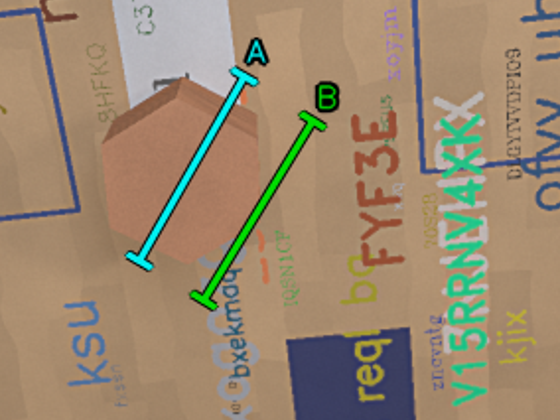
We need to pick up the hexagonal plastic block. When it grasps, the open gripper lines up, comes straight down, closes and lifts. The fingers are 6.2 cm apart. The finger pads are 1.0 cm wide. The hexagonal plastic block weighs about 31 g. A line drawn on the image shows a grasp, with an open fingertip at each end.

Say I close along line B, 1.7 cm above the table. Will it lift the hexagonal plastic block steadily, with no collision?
No.
